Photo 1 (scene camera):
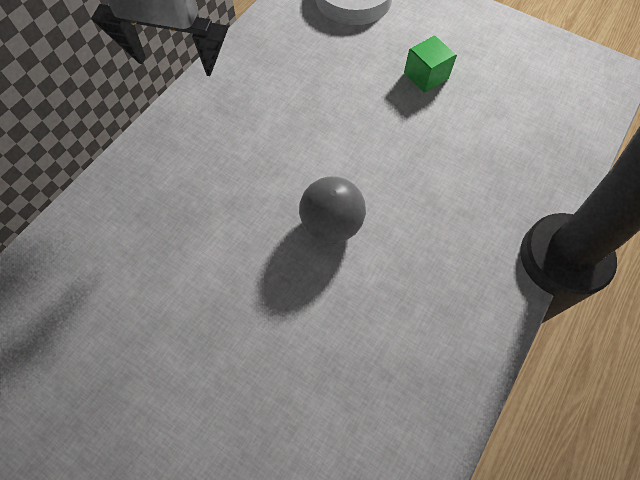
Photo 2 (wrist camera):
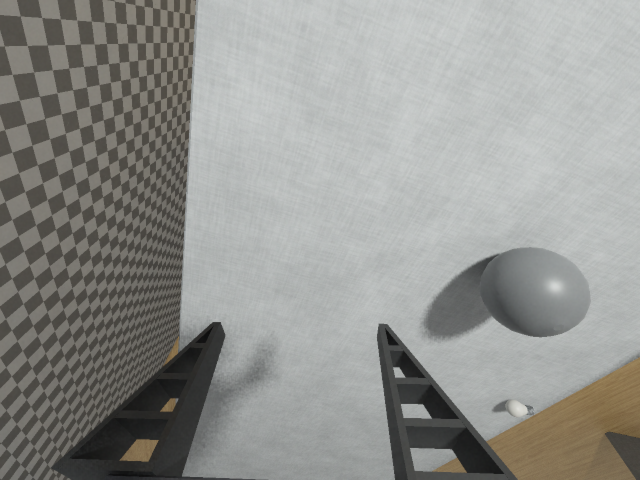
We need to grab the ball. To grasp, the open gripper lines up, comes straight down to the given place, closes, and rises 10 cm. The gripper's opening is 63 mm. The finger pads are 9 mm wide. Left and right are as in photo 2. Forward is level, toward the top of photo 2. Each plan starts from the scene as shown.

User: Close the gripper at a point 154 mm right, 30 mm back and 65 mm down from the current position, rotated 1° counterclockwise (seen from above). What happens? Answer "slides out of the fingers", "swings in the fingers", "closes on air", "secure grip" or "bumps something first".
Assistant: closes on air

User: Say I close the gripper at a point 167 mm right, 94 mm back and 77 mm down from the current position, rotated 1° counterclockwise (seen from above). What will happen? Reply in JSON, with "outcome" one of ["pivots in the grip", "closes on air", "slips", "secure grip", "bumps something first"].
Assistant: {"outcome": "slips"}

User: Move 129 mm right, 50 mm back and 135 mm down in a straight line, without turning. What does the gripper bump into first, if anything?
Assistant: The ball

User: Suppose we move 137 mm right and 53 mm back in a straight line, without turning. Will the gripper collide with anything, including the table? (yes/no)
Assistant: no

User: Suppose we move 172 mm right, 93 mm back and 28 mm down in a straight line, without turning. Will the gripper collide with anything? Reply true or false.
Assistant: false
